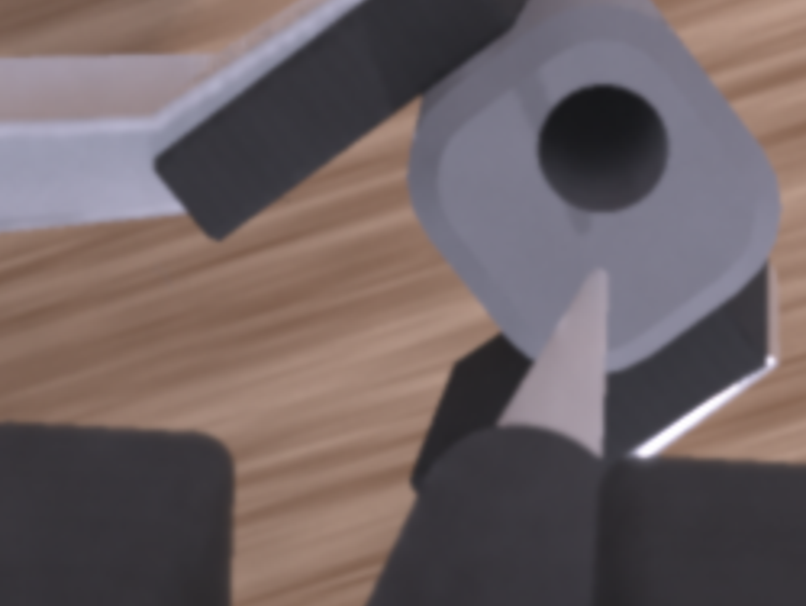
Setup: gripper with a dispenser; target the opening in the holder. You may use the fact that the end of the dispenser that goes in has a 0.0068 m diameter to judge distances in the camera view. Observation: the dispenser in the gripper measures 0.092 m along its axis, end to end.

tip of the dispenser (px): (598, 277)
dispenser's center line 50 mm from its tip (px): (515, 554)
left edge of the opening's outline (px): (537, 148)
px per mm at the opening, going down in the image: 14.1
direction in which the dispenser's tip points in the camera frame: [0.13, -0.18, 0.97]
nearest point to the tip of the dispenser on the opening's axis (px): (604, 154)
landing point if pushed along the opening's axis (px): (597, 271)
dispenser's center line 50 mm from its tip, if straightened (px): (661, 566)

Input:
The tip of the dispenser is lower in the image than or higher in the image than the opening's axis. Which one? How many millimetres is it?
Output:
lower, 9 mm
